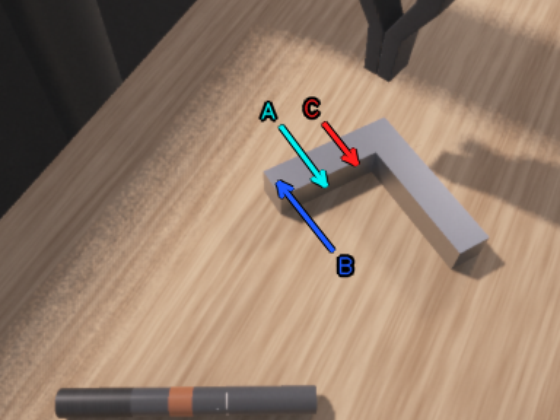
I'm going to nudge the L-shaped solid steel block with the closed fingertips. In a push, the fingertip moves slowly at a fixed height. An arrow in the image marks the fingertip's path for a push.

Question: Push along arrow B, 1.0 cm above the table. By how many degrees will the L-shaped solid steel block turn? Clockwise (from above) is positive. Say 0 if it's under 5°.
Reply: 20
